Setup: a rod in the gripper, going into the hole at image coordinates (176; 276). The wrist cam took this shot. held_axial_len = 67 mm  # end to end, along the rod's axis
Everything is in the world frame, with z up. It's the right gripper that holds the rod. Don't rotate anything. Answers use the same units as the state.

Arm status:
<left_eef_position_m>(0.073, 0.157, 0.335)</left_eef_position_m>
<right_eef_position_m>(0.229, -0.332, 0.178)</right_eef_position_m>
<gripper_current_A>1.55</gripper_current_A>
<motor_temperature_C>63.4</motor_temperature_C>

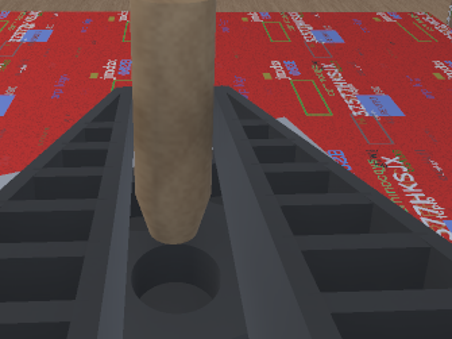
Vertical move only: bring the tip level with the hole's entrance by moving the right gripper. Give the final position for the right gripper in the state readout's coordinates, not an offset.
(0.229, -0.332, 0.176)
